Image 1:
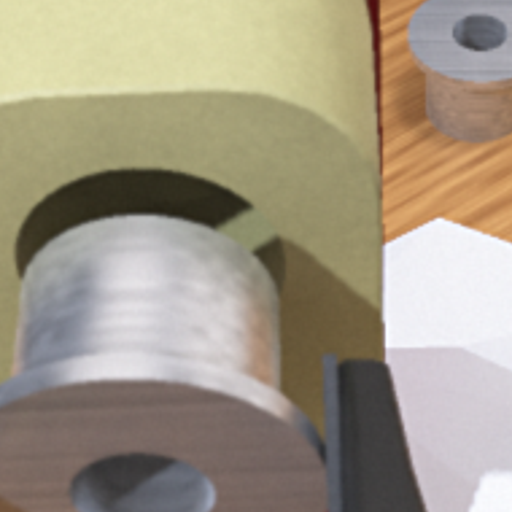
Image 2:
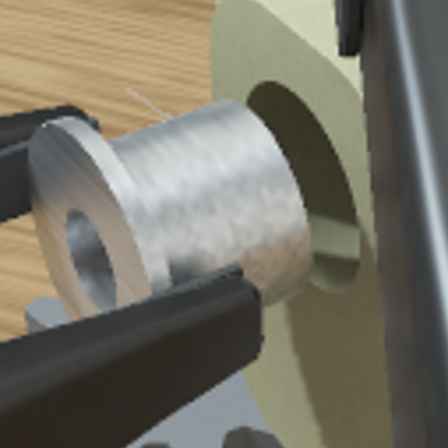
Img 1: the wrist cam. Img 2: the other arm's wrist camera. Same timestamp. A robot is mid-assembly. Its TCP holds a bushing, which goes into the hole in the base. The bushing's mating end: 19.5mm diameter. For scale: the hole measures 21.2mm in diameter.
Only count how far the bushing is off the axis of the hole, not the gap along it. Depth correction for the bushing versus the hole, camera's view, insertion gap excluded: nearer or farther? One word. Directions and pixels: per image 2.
farther
